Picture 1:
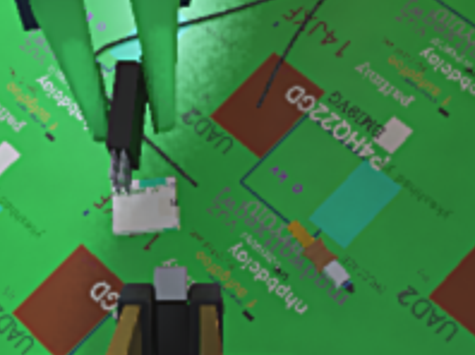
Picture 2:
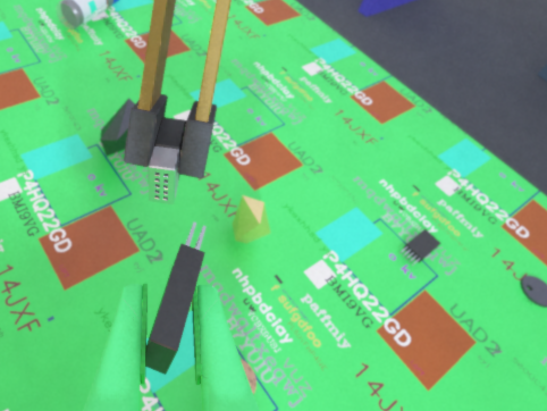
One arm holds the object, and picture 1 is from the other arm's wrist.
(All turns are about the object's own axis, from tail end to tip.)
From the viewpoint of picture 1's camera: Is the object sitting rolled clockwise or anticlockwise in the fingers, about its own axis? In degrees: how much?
anticlockwise, 9.7 degrees
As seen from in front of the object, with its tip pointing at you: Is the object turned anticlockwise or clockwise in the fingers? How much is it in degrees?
anticlockwise, 9.7 degrees
